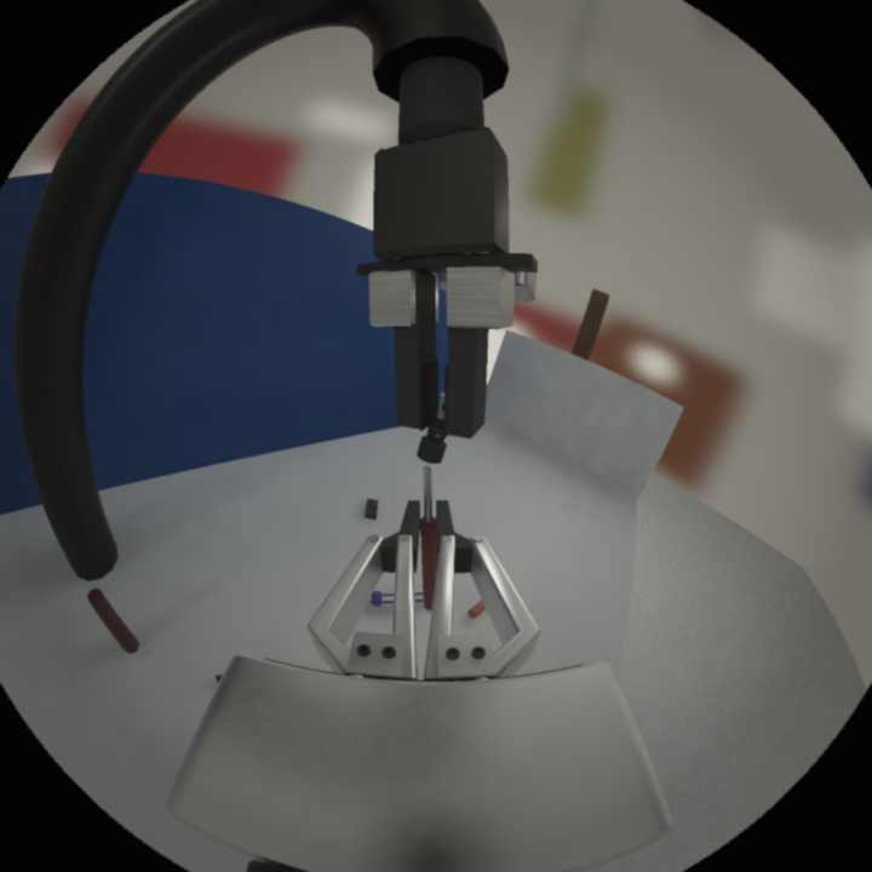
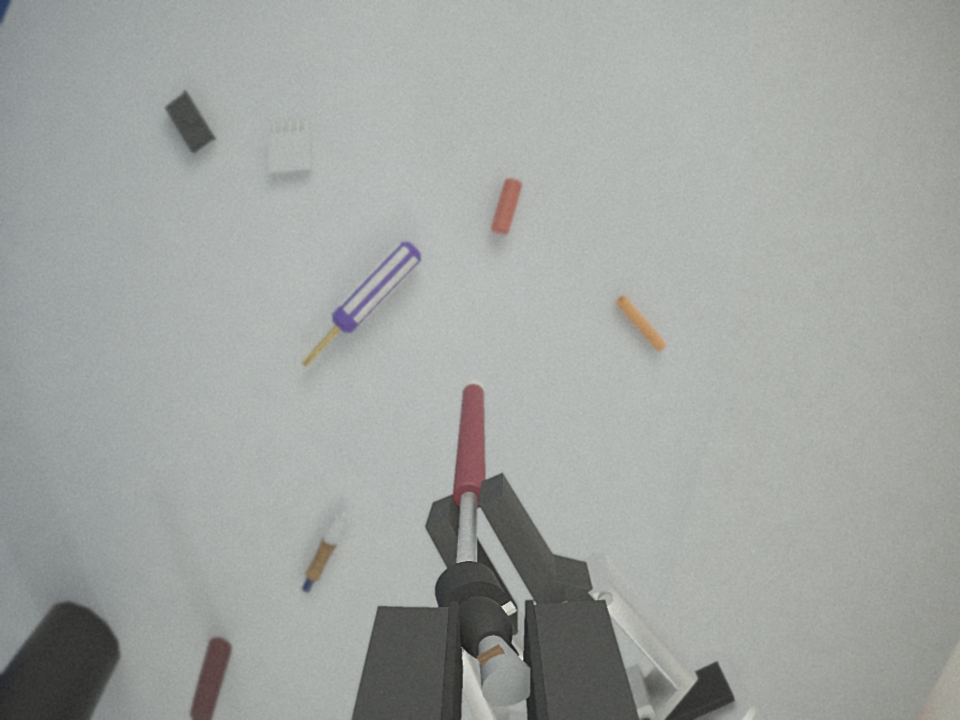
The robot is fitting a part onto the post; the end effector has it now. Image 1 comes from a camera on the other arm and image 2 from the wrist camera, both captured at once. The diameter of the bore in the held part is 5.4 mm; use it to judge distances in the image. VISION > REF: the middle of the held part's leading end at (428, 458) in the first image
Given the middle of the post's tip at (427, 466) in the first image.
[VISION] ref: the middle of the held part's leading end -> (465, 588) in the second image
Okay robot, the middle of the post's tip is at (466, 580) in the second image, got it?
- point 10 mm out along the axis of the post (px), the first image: (427, 450)
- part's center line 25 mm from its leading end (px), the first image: (442, 415)
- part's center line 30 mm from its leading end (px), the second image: (500, 665)
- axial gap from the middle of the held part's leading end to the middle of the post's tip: 4.6 mm
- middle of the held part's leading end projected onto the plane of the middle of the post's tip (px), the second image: (466, 575)
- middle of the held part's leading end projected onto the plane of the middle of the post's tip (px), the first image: (428, 465)
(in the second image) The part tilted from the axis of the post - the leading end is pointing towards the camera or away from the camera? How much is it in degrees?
away, 13.3 deg
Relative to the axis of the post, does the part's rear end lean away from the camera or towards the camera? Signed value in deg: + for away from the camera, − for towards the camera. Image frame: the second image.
-13.3
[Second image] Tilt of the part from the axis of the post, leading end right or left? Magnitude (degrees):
left, 12.5 deg
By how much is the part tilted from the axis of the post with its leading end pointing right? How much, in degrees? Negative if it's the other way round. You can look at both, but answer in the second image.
-12.5
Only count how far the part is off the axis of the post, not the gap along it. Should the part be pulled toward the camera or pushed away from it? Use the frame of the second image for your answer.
pushed
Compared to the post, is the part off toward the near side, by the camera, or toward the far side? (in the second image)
Toward the near side, 1.6 mm.
